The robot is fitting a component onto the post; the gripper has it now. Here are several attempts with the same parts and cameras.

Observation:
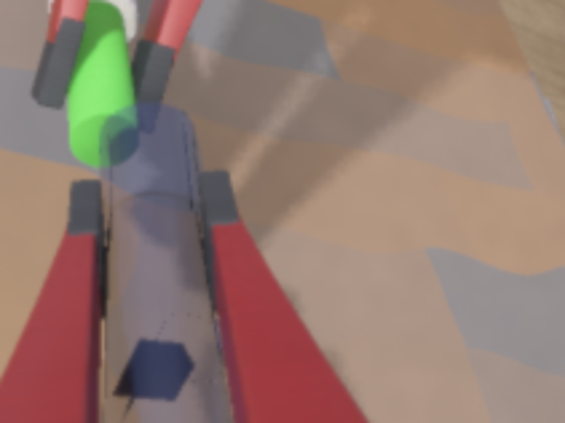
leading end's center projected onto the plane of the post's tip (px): [146, 126]
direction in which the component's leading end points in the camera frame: [-0.06, -0.69, 0.72]
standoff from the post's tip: 2.2 mm

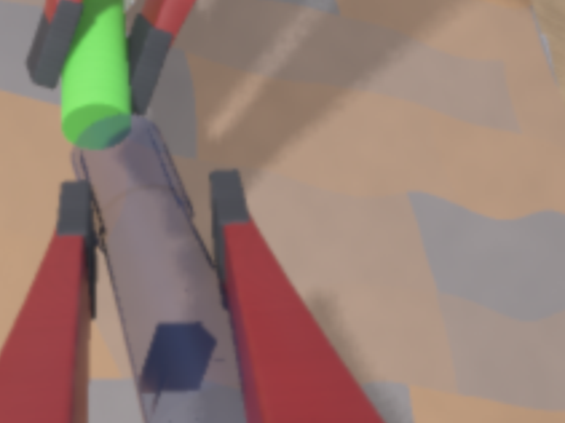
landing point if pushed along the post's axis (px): [116, 132]
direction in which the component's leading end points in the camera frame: [-0.25, -0.53, 0.81]
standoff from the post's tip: 5.0 mm

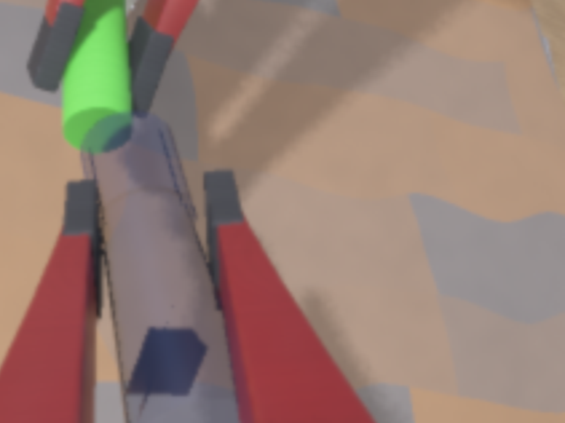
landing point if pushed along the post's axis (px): [126, 131]
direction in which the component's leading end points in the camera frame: [-0.18, -0.57, 0.80]
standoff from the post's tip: 4.0 mm
